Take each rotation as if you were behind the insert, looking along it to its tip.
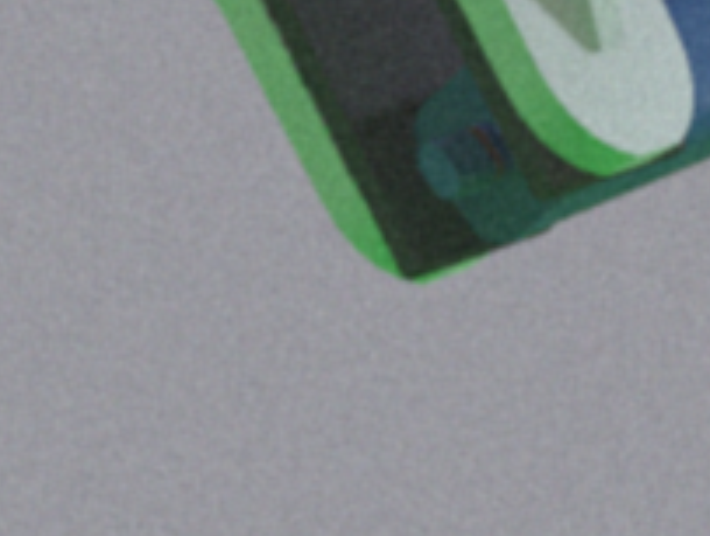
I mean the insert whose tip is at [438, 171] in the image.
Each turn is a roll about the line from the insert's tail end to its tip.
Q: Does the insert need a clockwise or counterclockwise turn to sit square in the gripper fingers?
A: Counterclockwise
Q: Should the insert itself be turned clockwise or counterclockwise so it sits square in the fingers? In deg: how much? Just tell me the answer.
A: Counterclockwise, 9°
